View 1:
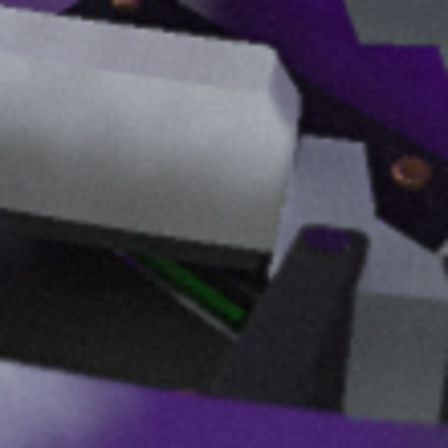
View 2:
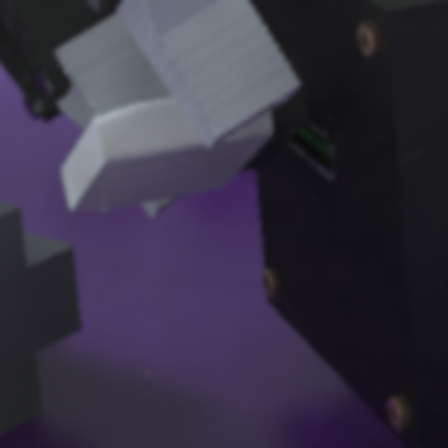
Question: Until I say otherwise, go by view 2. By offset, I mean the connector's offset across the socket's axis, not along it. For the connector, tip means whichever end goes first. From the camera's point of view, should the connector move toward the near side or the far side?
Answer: Toward the far side.
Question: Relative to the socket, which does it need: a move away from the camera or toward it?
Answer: away
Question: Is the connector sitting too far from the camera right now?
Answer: No
